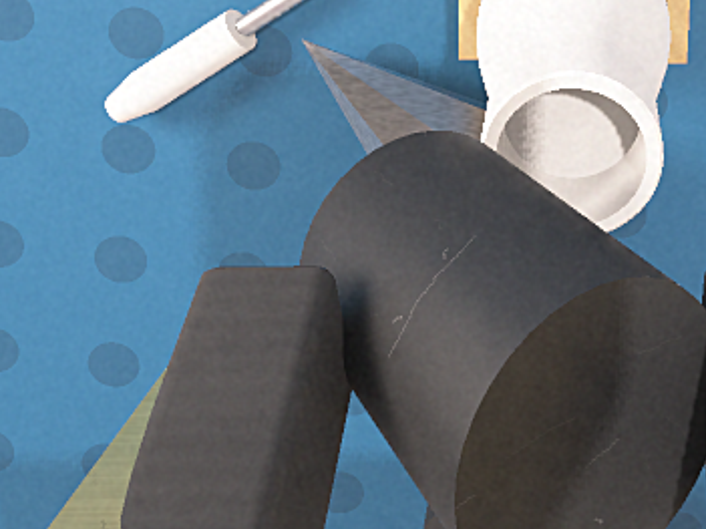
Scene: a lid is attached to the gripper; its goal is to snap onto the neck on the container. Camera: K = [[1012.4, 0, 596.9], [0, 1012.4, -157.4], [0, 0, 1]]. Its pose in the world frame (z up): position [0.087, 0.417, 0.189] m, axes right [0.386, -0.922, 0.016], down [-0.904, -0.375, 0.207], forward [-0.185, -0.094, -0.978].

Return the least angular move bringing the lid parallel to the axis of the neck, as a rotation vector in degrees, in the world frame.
[-29, -17, 0]

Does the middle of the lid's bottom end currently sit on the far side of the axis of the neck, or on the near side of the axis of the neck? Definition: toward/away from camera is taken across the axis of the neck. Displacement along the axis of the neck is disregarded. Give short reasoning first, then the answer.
Leading end at (415, 245), neck at (571, 158)
Gap along the axis ≈ 7.2 mm
Pushed straight on, it lands at (426, 204)
Its miss has a component of 64.6 px to the far side
Scale that way ≈ 8.86 px/mm
Offset = 64.6 / 8.86 = 7.3 mm
Final answer: far side

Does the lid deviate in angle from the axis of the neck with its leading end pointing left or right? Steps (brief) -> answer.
Leading end at (415, 245)
30 mm back along its center line: (586, 422)
If it were straight, that would be at (343, 512)
The difference has a component of 228.1 px right
At about 14.41 px/mm, that's 228.1 / 14.41 = 15.8 mm
Its back end leans asin(15.8 / 30) = 32° that way, so its leading end points left
Final answer: left

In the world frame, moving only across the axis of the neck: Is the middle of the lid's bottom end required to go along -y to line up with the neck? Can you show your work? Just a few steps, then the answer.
Move right ≈ 14.0 mm, along [0.24, -0.97, 0.00]
Move to the far side ≈ -7.3 mm, along [-0.97, -0.24, 0.00]
y: 14.0 × -0.97 + -7.3 × -0.24 = -11.8 mm
Final answer: yes

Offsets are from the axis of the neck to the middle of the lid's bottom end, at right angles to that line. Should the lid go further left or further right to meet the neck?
right

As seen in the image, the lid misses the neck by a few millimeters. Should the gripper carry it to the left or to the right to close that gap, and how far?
To the right, 14.0 mm

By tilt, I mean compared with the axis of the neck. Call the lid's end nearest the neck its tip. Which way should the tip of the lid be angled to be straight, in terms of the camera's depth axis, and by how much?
Toward the camera, 11°

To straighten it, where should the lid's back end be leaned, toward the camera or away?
It should be leaned away from the camera.
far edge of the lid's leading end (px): (408, 359)
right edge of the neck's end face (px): (662, 170)
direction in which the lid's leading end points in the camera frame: [-0.56, -0.09, 0.82]
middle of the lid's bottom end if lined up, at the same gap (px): (570, 197)
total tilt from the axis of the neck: 33 degrees
